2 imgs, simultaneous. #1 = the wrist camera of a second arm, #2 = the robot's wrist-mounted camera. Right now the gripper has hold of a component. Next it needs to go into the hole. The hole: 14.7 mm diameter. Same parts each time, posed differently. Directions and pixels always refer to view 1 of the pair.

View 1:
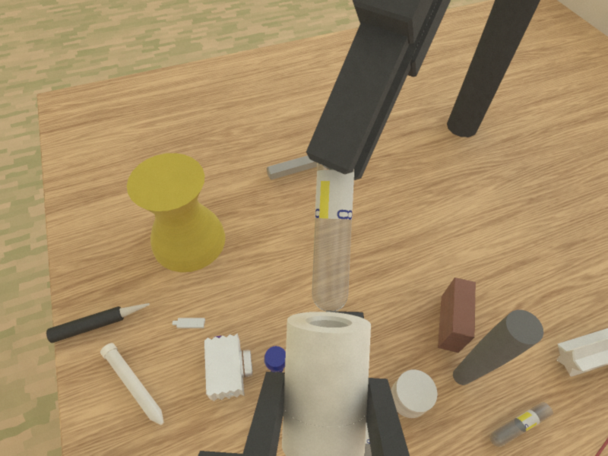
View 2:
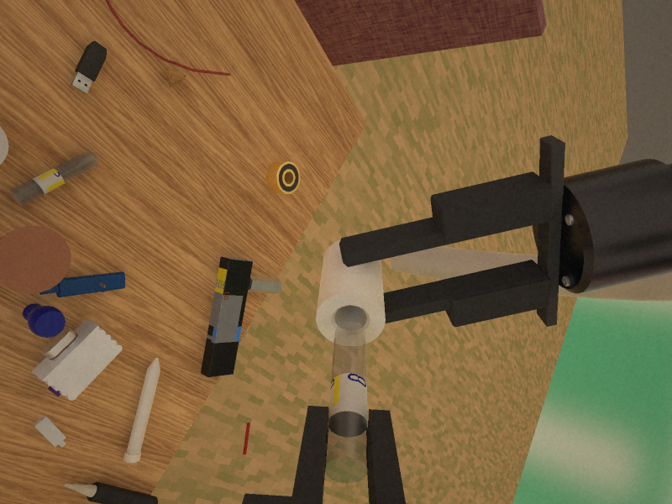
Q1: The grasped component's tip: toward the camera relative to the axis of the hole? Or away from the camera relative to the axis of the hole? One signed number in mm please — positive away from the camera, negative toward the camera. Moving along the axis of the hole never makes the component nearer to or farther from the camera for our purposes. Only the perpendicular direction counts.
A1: 0.0

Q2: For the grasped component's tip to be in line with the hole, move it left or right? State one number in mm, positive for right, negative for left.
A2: 0.0

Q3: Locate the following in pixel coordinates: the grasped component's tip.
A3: [329, 311]

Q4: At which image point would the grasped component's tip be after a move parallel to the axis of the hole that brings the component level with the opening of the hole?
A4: [328, 321]

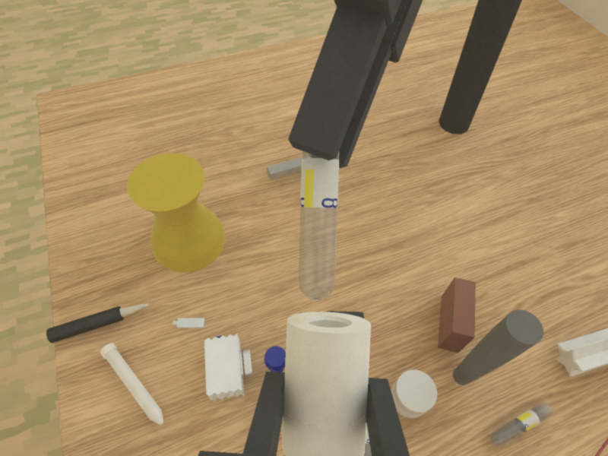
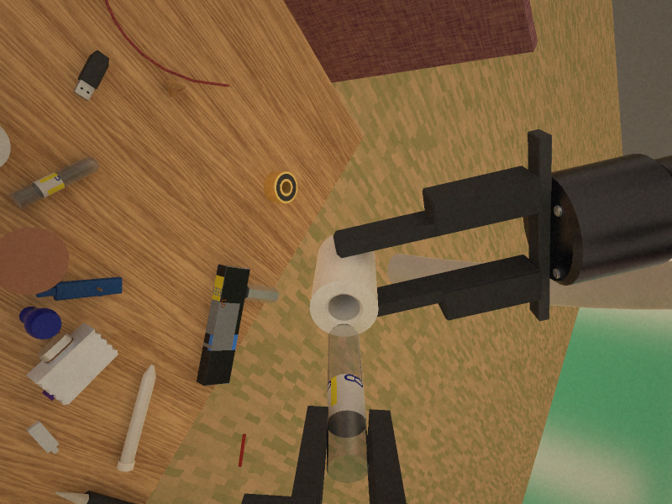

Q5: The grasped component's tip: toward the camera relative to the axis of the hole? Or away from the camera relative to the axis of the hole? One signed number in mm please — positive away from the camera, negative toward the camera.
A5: 1.0

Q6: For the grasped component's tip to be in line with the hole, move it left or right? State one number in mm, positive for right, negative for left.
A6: 5.1

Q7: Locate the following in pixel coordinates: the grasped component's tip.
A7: [316, 299]

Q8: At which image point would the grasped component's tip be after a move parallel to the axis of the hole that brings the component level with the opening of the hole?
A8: [315, 320]

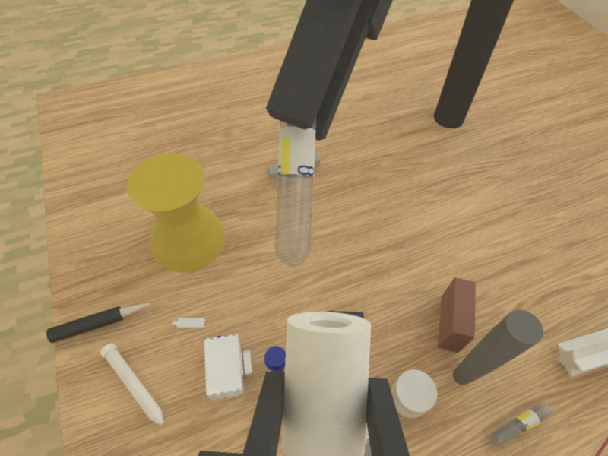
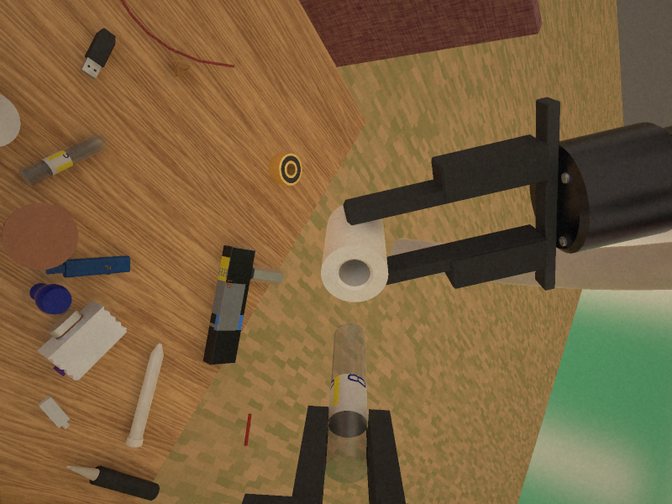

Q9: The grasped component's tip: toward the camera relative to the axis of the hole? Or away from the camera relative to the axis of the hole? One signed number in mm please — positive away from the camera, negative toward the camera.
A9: 5.1

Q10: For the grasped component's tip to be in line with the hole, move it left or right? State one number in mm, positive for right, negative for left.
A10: 14.8

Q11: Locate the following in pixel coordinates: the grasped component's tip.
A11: [292, 265]

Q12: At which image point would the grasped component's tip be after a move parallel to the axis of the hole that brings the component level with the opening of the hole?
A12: [289, 316]

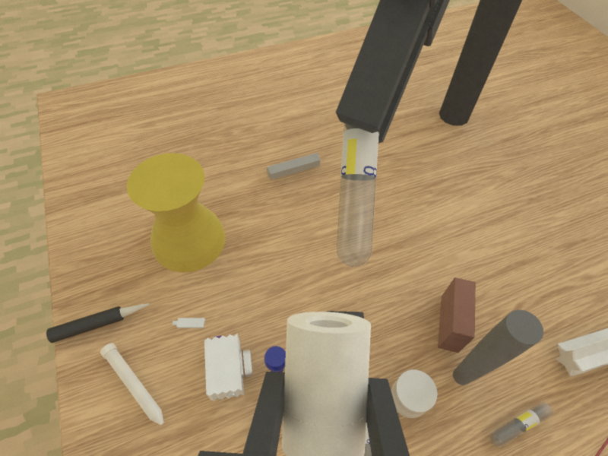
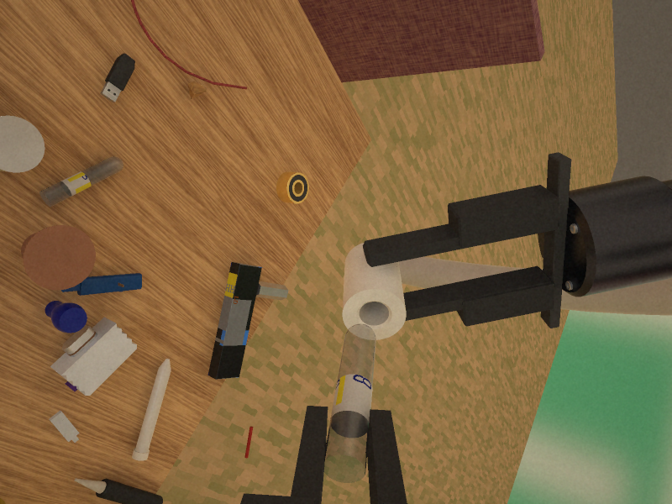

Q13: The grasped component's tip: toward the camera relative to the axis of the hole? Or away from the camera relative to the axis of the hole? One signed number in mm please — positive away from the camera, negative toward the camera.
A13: 5.4

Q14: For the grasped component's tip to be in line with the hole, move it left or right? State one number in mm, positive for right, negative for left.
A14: -8.2

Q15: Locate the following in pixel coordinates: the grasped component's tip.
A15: [353, 266]

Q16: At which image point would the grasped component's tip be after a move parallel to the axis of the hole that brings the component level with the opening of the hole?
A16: [350, 319]

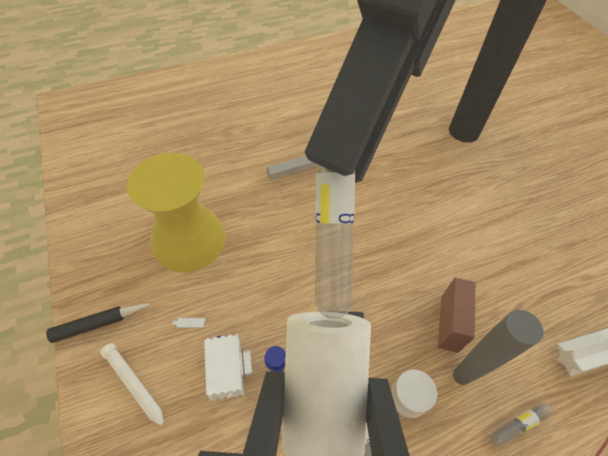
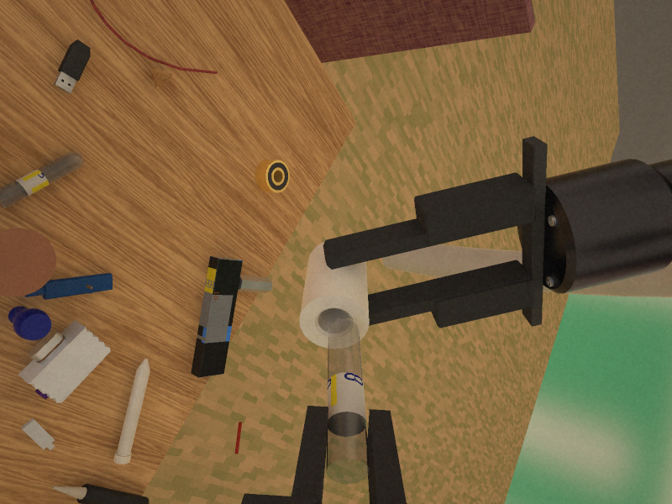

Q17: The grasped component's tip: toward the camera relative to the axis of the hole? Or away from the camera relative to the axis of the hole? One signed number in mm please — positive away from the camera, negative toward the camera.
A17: -4.5

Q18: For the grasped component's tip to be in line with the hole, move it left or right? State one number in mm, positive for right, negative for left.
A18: -1.7

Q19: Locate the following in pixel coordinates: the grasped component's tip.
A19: [333, 317]

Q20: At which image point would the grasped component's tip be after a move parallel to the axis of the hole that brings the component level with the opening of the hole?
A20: [333, 324]
